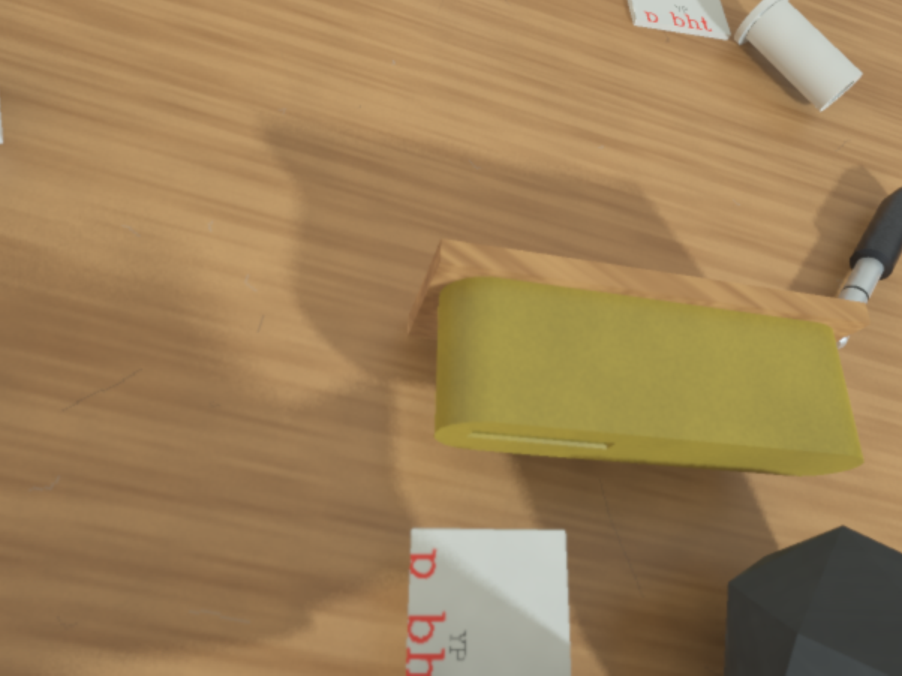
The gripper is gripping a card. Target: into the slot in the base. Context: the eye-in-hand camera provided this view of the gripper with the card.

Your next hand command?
Swing the card's back end 3 degrees closer to the camera, pivoting on its leading end. Turn it 15 degrees clockwise, as seen from its back end. Shift the card 9.1 mm right and 2.6 mm farther from the camera. Then guide it straight in.
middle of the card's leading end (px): [488, 529]
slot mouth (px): [542, 440]
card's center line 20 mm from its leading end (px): [488, 671]
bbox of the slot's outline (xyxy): [470, 431, 612, 447]
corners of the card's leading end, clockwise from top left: [411, 528], [565, 529], [563, 531], [412, 529]
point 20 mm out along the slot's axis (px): [546, 564]
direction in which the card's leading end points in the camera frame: [0.01, -0.92, 0.40]
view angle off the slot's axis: 74 degrees
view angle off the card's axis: 84 degrees
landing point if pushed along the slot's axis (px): [488, 436]
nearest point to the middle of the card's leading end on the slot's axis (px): [545, 532]
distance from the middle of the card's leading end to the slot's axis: 9.5 mm
